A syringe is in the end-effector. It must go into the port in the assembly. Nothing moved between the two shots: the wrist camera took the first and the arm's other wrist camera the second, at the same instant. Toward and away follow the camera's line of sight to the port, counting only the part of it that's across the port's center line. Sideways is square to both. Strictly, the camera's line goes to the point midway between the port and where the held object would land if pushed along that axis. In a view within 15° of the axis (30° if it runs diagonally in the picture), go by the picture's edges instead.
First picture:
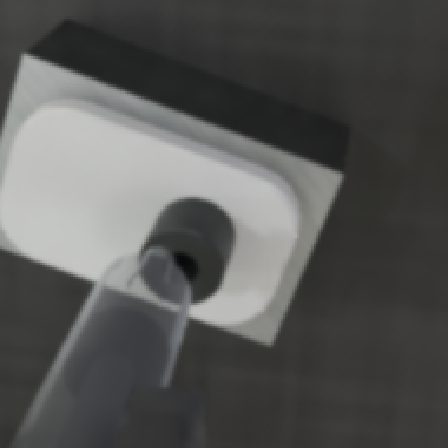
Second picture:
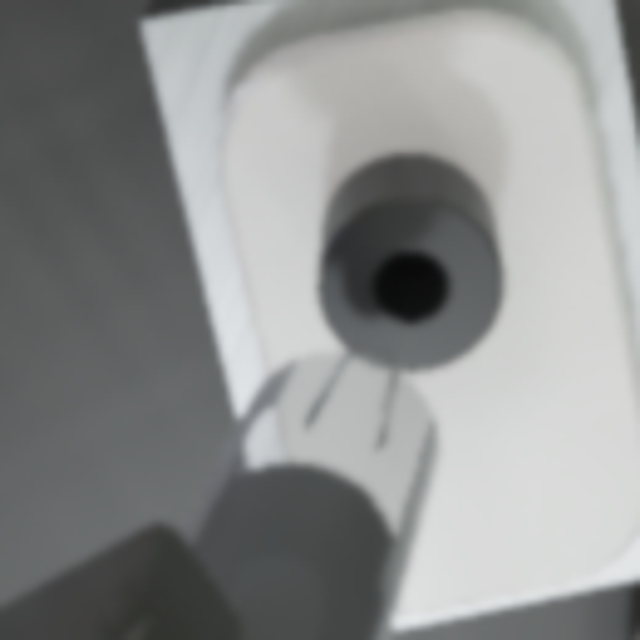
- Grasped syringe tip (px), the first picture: x=158, y=260
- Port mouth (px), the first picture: x=180, y=268
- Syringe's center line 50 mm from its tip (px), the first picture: x=96, y=414
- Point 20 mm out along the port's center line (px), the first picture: x=153, y=329
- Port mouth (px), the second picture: x=411, y=287
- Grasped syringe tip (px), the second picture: x=370, y=369
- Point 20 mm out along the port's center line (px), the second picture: x=415, y=379
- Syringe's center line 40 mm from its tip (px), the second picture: x=276, y=603
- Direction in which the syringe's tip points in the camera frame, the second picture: [0.00, -0.28, 0.96]
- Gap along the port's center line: 6.9 mm
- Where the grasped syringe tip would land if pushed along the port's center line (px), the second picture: x=370, y=338
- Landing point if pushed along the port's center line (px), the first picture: x=167, y=241

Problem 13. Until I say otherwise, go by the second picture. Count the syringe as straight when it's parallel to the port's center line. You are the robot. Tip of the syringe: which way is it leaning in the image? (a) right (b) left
a

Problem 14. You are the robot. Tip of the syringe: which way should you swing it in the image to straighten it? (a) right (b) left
b

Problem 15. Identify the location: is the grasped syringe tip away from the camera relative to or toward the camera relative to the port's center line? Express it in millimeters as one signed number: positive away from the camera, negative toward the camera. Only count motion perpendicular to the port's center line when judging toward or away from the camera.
4.3

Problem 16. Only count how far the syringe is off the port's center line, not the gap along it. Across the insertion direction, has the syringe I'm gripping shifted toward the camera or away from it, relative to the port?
It has shifted away from the camera.

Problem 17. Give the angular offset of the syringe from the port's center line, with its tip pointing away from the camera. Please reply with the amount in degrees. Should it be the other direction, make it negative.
1

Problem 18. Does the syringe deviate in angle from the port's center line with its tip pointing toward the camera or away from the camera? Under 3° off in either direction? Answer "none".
none

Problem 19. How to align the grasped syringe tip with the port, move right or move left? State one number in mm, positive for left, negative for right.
-3.4

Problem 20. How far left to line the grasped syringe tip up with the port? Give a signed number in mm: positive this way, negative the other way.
-3.4
